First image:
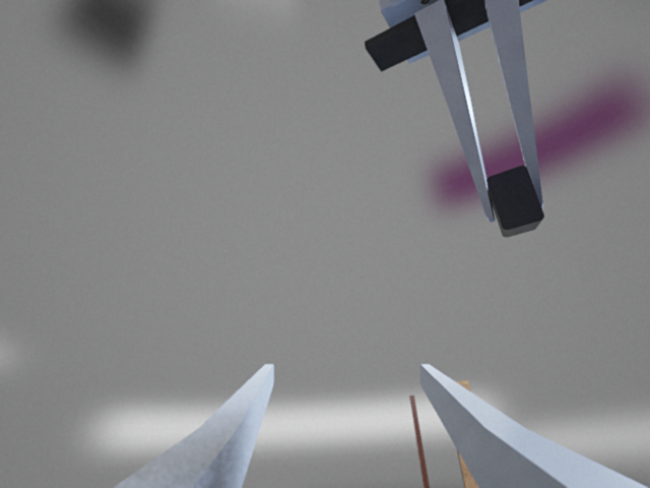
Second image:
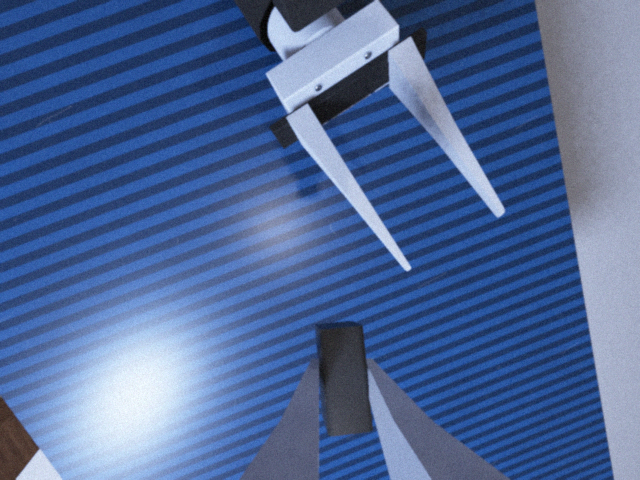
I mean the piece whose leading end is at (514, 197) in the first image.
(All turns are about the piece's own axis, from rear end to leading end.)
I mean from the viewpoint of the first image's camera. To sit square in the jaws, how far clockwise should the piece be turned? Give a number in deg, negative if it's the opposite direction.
5

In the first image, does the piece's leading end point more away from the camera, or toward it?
Toward

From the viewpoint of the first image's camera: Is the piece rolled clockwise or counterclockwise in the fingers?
Counterclockwise

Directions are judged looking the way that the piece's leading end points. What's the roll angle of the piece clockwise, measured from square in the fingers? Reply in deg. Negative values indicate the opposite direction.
5
